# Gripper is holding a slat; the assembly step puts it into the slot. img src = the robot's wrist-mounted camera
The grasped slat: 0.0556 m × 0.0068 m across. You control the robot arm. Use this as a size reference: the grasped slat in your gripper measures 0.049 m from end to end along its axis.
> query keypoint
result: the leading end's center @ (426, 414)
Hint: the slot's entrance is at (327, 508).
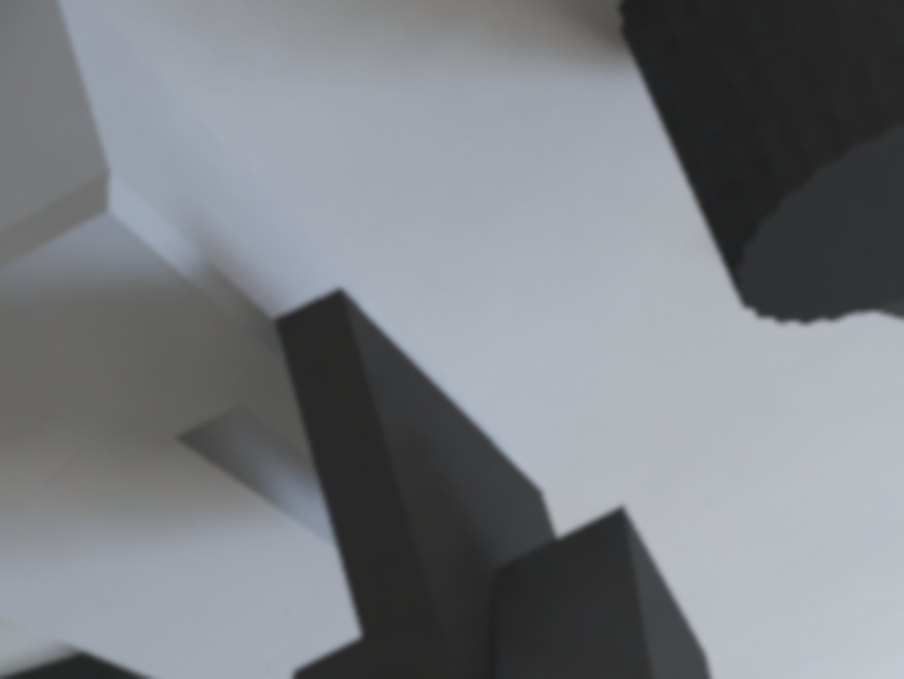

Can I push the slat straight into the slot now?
Not yet. Tilt the slat's back end 3° to the right, pivoting on its leading end. Shift the slat 13.3 mm to the left and 17.2 mm away from the viewer. Then guide it straight in.
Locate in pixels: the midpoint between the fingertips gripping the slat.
(499, 657)
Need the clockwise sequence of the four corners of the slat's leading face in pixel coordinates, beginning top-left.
(273, 317), (340, 284), (541, 488), (489, 511)
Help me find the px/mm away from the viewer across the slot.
3.9
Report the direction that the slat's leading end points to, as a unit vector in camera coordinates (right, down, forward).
[-0.27, -0.90, 0.33]
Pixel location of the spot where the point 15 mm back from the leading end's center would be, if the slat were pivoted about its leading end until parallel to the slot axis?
(471, 541)
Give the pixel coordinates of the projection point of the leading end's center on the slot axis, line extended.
(331, 522)
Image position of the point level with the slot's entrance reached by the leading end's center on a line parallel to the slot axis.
(420, 400)
